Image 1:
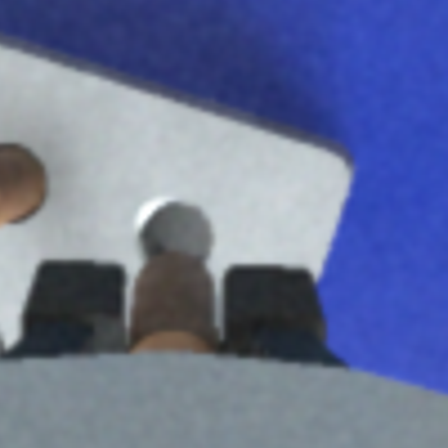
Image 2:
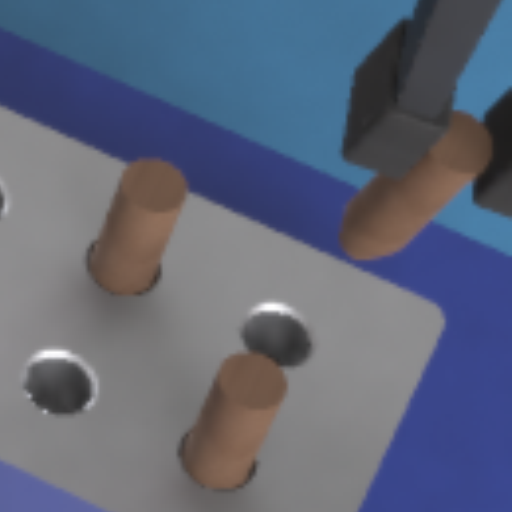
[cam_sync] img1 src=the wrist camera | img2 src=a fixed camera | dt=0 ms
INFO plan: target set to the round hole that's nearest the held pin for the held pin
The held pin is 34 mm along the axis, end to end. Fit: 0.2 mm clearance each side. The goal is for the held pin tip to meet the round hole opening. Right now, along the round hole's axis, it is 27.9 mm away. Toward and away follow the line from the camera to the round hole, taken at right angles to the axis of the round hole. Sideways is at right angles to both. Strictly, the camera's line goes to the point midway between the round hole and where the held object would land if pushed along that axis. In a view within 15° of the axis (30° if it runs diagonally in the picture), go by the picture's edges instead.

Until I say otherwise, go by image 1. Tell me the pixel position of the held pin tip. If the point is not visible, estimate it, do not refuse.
(174, 275)
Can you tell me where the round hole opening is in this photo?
(173, 238)
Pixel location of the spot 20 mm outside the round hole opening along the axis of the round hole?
(148, 261)
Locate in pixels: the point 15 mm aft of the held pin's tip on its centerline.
(173, 315)
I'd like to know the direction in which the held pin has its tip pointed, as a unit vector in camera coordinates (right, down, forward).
[-0.01, -0.36, 0.93]
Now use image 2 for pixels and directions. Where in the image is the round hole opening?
(277, 335)
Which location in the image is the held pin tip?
(358, 241)
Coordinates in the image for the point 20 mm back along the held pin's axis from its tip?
(416, 183)
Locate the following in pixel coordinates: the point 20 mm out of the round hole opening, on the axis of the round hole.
(311, 263)
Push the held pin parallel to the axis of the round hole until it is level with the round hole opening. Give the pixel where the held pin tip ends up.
(309, 343)
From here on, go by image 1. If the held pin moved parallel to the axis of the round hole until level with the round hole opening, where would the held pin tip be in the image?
(207, 240)
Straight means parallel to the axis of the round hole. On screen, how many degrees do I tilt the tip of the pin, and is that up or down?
7°, down
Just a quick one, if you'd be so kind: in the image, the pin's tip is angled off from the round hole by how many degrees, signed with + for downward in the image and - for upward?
-7°
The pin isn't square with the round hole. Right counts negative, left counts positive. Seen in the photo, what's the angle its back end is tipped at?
-9°
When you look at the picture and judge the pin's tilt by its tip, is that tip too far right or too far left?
The tip is too far left.
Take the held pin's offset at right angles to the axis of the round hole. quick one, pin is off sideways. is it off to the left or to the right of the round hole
to the right
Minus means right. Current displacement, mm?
-5.0 mm
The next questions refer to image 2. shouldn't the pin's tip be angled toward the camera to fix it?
yes
